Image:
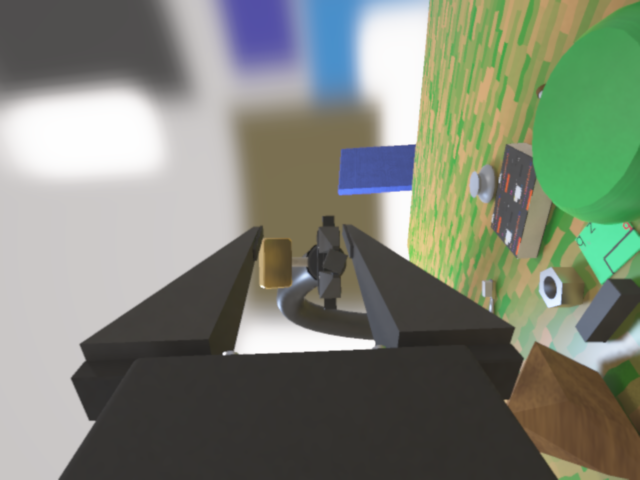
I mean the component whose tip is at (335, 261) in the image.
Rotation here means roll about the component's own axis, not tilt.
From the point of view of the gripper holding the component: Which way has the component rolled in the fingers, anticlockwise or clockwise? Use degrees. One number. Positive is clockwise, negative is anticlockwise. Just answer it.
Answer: -23
